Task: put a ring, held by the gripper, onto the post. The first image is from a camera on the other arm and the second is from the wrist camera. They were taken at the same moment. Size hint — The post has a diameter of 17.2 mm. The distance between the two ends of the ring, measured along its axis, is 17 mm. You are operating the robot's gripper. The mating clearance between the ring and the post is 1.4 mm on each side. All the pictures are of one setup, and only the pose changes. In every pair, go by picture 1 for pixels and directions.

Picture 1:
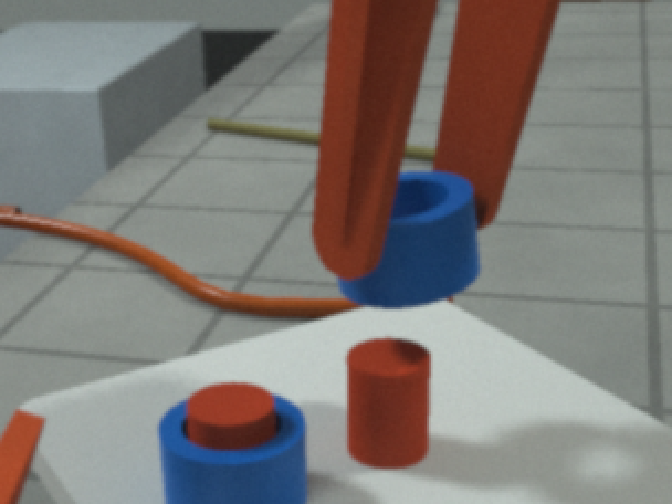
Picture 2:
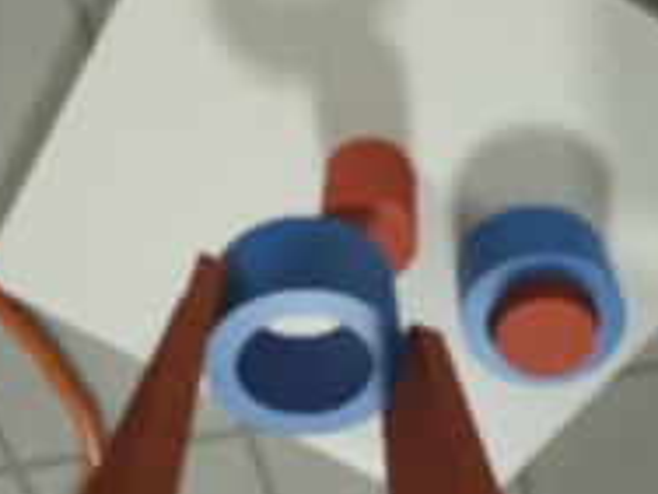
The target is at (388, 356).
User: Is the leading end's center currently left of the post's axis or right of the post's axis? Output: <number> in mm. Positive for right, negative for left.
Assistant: 3.9

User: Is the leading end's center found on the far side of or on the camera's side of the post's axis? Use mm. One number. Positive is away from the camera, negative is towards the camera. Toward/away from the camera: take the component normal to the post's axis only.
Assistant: 9.1

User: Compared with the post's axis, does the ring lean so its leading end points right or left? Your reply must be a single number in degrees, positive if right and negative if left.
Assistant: 8
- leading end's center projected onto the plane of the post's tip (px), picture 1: (407, 336)
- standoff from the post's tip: 13.8 mm

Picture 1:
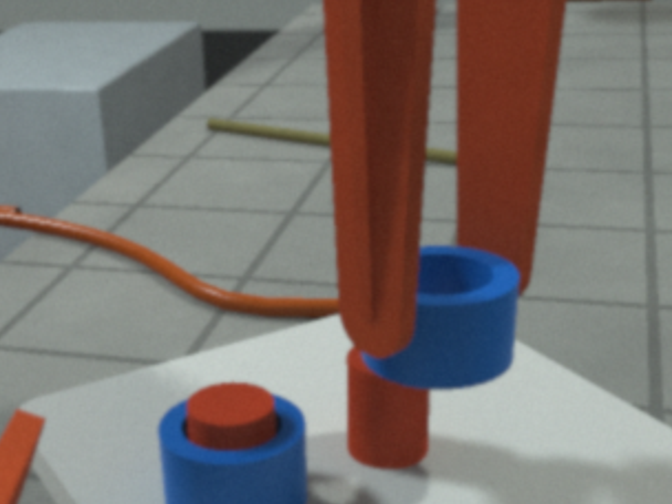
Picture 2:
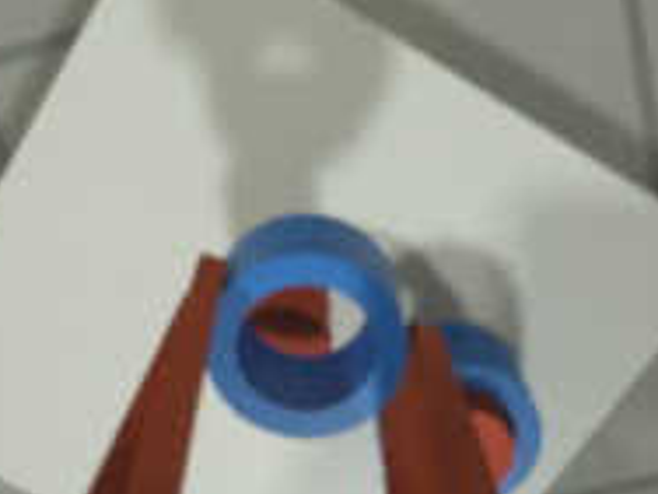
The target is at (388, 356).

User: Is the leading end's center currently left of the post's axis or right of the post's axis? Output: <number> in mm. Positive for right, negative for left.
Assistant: 9.5

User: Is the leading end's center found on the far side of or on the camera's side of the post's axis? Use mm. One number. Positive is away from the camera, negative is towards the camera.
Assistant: -8.5

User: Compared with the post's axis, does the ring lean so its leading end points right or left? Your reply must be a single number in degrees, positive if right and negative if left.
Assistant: 0
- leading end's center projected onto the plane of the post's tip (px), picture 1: (435, 376)
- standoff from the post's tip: 4.7 mm

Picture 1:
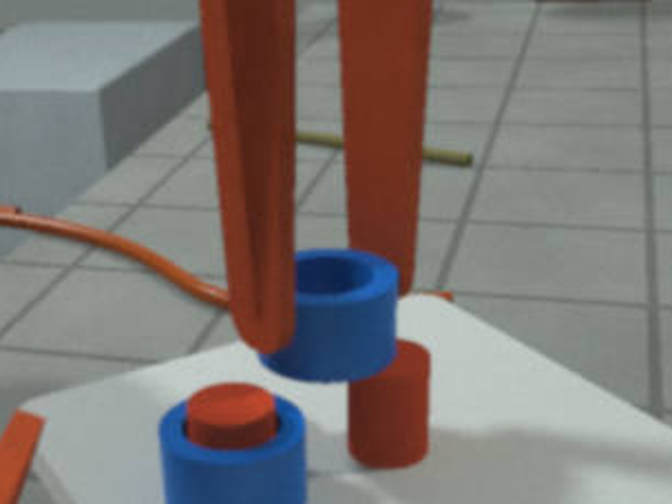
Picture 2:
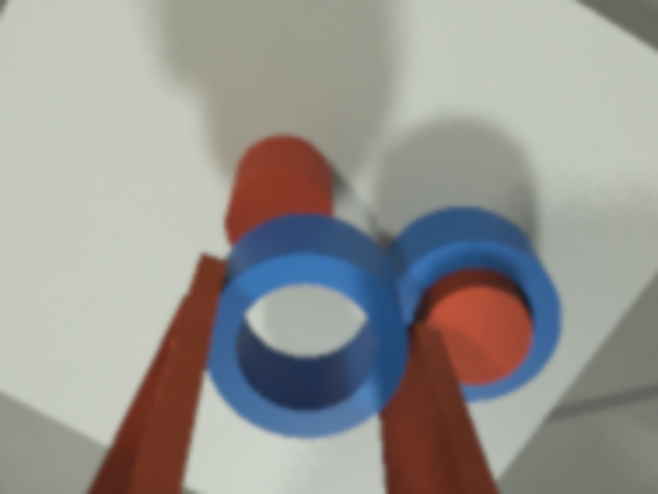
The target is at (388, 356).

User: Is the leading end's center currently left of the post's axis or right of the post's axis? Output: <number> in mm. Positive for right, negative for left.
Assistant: -12.8

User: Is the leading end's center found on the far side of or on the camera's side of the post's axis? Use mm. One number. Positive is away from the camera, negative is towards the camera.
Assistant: 1.9

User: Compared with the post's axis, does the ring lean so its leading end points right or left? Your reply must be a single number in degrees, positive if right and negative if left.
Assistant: 0
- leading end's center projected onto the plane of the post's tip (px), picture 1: (326, 352)
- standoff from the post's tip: 0.2 mm

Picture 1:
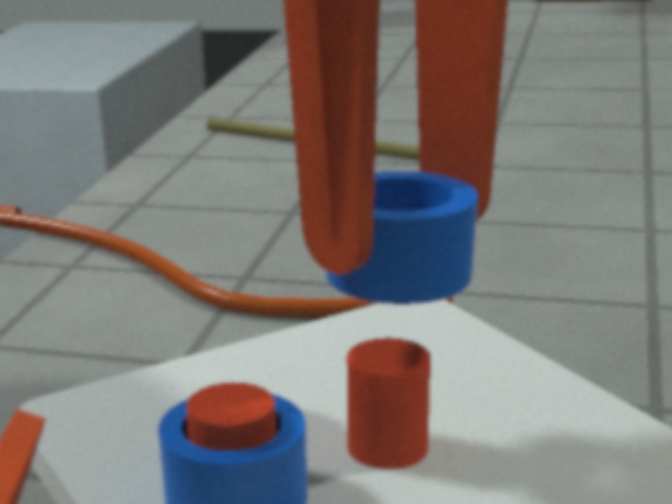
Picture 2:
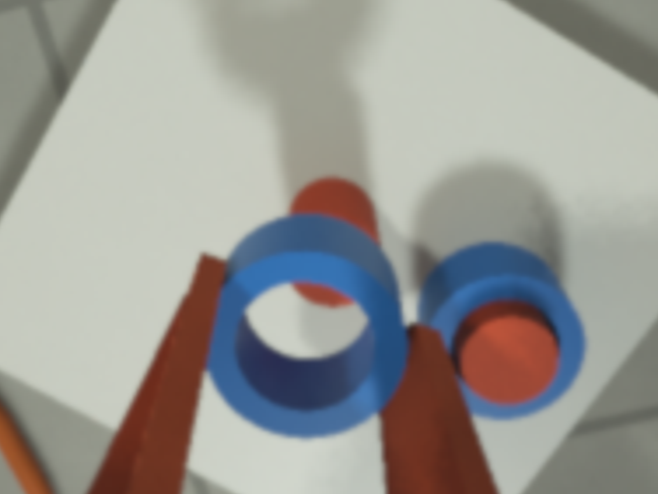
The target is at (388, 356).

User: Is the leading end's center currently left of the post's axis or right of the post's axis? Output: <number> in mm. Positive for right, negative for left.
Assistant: 1.7

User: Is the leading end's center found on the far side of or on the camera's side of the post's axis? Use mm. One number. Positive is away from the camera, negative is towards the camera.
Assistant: 3.8

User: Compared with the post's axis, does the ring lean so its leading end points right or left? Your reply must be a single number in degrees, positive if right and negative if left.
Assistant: -1
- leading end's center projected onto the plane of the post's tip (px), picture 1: (397, 347)
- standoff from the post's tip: 16.2 mm
